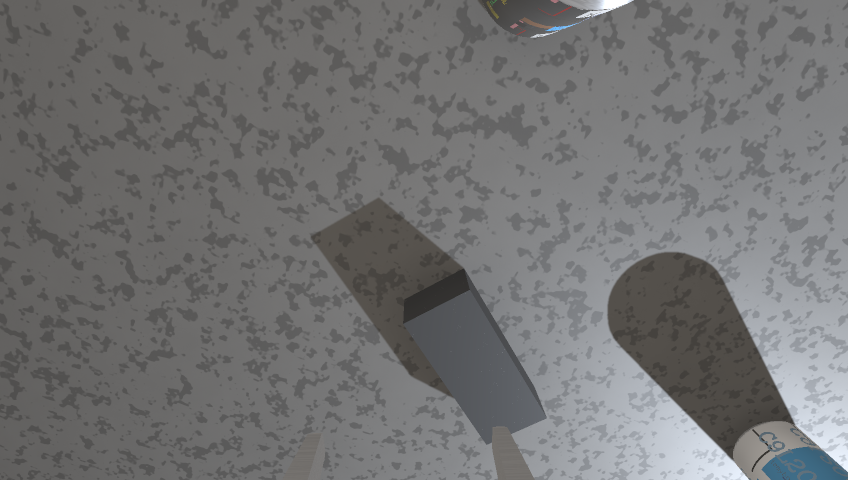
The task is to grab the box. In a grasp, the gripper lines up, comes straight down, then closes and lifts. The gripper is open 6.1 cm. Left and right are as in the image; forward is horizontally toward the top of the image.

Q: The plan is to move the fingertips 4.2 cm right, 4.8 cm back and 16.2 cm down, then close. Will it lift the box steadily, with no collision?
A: No

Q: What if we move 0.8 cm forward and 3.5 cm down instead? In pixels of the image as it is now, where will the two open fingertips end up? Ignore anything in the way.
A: (339, 363) and (479, 358)
